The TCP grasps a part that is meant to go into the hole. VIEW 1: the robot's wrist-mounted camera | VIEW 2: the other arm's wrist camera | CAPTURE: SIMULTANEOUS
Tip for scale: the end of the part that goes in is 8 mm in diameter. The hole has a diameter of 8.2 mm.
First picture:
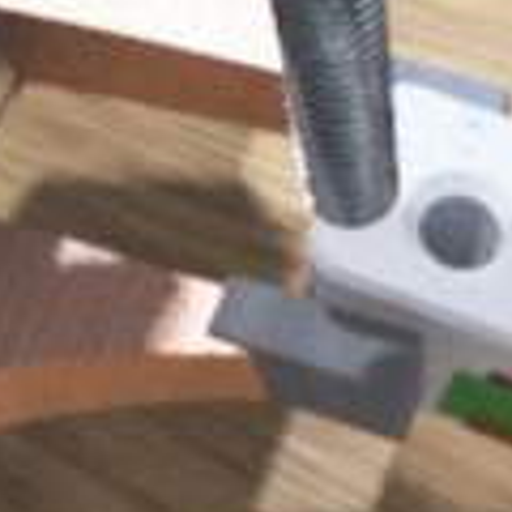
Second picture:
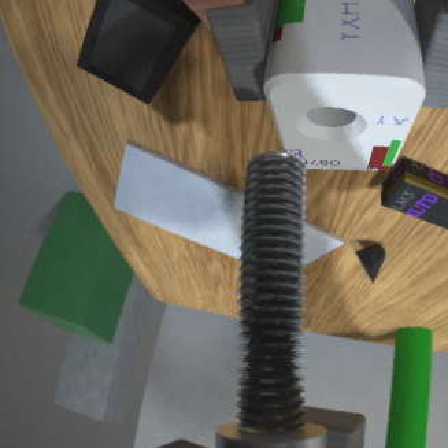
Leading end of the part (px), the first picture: (353, 192)
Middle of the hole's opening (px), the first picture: (463, 223)
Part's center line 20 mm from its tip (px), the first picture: (331, 28)
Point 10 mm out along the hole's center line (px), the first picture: (482, 172)
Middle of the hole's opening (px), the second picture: (330, 125)
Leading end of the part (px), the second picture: (276, 165)
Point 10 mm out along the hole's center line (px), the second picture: (329, 181)
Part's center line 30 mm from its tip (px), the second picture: (270, 410)
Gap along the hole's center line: 11 mm
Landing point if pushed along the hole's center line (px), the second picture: (282, 94)
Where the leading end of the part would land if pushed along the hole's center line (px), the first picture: (344, 249)
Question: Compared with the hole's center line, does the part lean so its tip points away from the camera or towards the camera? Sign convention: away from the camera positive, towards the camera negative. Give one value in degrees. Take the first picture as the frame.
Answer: -4
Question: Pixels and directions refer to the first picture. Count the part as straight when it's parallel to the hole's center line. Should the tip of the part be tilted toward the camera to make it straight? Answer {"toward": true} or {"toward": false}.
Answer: {"toward": false}
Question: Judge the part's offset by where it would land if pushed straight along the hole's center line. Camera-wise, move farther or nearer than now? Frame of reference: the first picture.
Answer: Farther
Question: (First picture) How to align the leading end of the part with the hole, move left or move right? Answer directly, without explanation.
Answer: Right
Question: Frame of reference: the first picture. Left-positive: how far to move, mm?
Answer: -10 mm
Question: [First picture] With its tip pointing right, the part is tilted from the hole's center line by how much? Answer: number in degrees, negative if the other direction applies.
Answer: 9
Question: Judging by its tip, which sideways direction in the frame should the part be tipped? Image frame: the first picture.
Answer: Left
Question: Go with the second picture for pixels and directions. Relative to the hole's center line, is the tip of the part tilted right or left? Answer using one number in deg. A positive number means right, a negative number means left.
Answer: -2
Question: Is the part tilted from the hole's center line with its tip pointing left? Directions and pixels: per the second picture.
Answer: Yes
